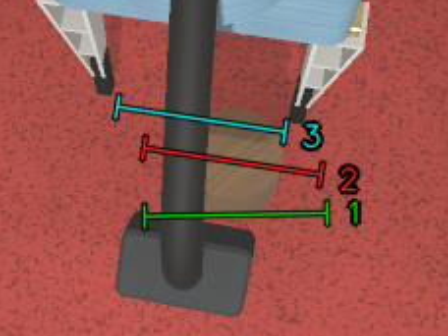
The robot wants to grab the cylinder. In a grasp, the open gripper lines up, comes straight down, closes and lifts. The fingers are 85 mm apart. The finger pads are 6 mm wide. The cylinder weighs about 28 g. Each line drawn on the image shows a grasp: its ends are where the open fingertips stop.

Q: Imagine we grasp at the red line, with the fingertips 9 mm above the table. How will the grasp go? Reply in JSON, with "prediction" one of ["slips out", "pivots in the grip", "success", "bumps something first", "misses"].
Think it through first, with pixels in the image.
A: Open fingertips: [144, 148] and [321, 174]
Way in: clear.
The fingers overlap it by 23 mm from their tips.
Width at the pads: 42 mm
Once gripped, the pads press on it about 5° from head-on.
Weight: about 28 g
Center of mass: [233, 165], 4 mm horizontally from the middle of where it's gripped
The pads can hold that.
Answer: {"prediction": "success"}
